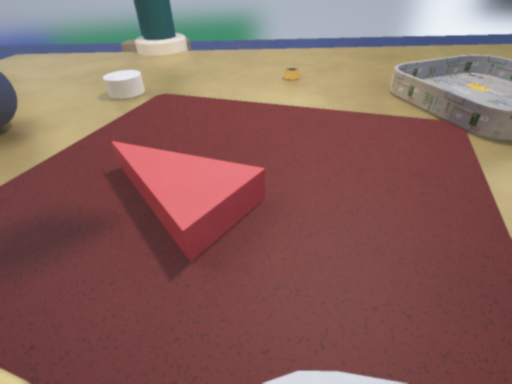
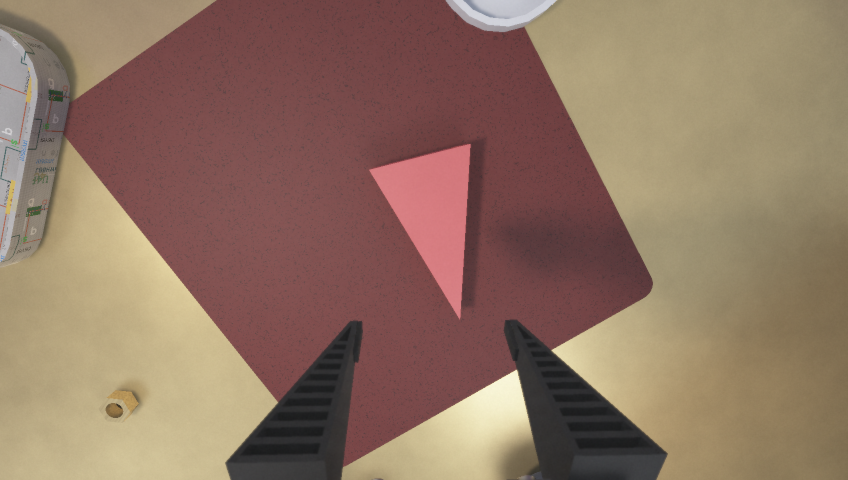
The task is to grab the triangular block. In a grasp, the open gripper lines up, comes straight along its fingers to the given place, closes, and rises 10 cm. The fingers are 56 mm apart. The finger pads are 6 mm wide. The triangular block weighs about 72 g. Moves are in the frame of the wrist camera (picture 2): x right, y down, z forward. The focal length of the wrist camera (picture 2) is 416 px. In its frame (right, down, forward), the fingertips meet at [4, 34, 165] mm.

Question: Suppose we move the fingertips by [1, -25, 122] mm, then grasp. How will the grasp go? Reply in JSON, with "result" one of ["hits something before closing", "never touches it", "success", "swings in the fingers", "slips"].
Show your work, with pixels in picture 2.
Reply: Open fingertips: [389, 252] and [471, 252]
Their height above the table: 8 mm
Way in: clear.
The fingers overlap it by 16 mm from their tips.
Width at the pads: 27 mm
Once gripped, the pads press on it about 15° from head-on.
Weight: about 72 g
Center of mass: [432, 211]
The pads can hold that.
Answer: {"result": "success"}

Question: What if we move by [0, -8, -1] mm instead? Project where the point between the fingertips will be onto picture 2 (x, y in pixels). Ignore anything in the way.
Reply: [433, 305]

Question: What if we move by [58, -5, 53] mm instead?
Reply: [542, 296]
